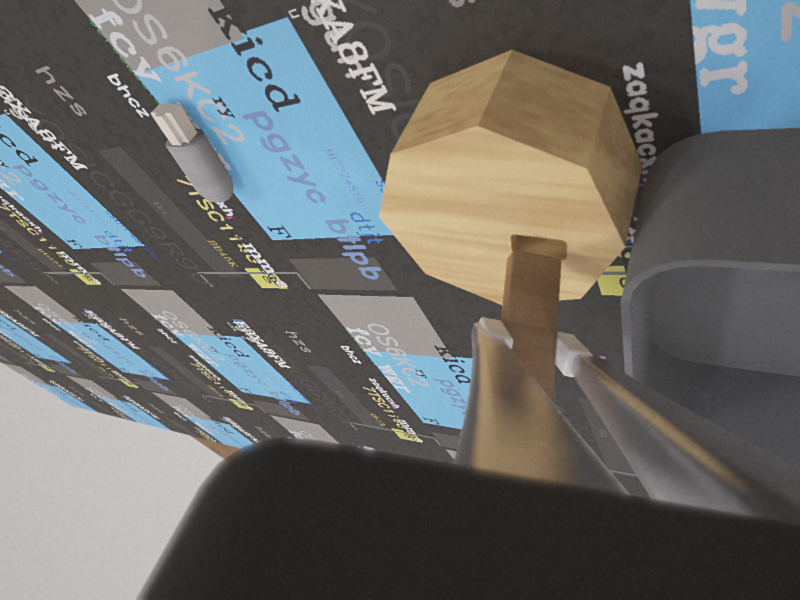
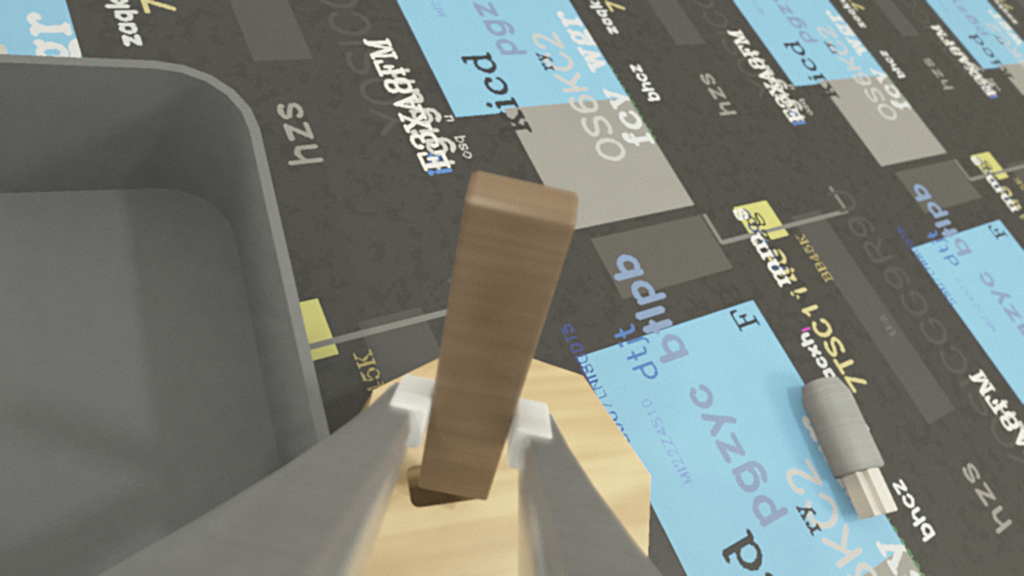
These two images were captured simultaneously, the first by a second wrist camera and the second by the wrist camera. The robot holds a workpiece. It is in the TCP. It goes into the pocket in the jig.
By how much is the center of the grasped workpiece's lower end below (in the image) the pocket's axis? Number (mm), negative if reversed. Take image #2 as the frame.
1
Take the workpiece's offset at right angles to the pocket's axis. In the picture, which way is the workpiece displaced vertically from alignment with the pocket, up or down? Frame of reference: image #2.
Down
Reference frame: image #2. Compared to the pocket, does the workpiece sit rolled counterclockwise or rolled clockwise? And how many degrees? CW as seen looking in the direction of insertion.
Clockwise, 24 deg
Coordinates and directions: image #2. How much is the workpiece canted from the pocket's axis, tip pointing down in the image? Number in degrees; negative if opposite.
12
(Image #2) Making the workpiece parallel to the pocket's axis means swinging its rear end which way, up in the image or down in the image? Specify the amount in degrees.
Down, 12 deg
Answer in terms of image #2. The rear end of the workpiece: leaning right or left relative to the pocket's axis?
Left
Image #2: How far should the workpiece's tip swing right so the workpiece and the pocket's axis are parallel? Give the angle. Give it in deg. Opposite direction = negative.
-12
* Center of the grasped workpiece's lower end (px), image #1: (534, 257)
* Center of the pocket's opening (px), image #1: (538, 247)
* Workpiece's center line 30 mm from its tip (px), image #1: (526, 349)
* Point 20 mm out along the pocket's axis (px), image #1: (522, 296)
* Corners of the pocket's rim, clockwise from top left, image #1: (509, 233), (567, 240), (567, 260), (511, 253)
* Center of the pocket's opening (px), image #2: (446, 482)
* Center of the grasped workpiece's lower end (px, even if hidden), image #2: (454, 481)
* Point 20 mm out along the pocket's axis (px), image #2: (475, 456)
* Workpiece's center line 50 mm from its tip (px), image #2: (489, 339)
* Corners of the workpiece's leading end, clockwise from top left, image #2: (426, 463), (487, 476), (484, 499), (421, 486)
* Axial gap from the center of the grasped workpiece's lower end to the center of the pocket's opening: 6 mm
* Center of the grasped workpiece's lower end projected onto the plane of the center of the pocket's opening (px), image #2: (447, 487)
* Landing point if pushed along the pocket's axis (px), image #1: (538, 244)
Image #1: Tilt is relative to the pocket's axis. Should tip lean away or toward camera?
away
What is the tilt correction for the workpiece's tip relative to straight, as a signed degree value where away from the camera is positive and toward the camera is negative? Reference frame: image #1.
+12°
